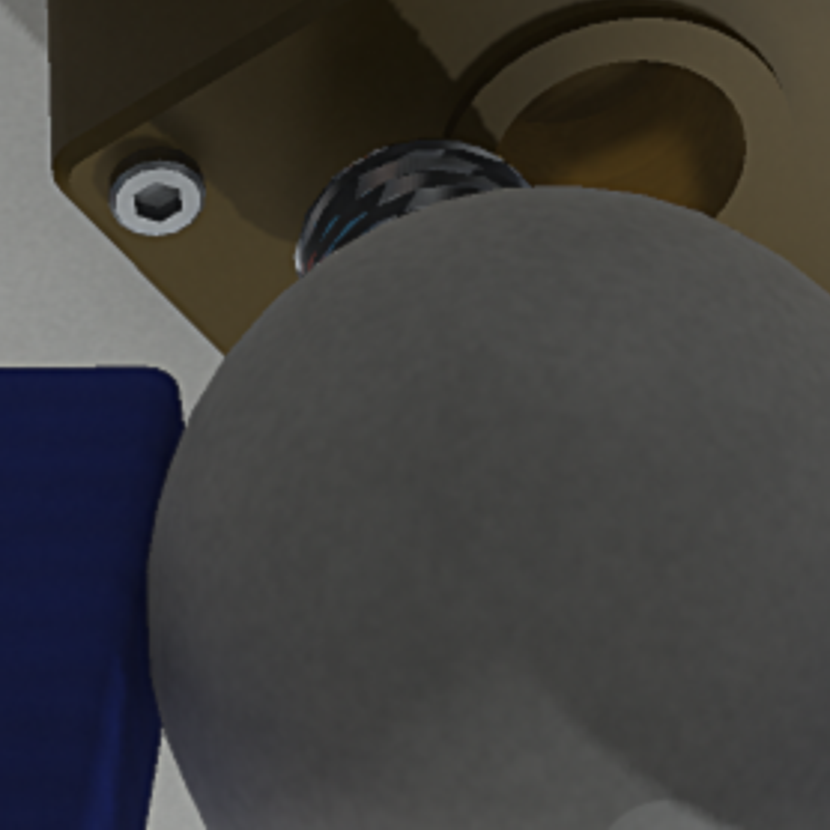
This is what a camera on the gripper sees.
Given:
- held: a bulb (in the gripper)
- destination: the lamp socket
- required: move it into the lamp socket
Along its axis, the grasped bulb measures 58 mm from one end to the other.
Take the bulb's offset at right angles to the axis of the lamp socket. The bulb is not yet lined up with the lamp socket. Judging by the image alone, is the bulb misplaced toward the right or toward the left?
Toward the left
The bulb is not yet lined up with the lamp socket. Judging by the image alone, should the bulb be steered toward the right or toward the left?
Toward the right
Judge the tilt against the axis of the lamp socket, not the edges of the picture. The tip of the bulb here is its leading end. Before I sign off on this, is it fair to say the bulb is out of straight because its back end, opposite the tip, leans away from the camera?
No
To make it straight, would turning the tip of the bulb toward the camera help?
Yes
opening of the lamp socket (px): (618, 168)
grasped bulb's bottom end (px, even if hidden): (423, 252)
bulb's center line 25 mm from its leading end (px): (497, 442)
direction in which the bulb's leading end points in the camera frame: [-0.20, -0.31, 0.93]
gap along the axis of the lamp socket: 3.4 mm
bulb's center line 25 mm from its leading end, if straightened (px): (493, 541)
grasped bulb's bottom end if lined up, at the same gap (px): (630, 200)
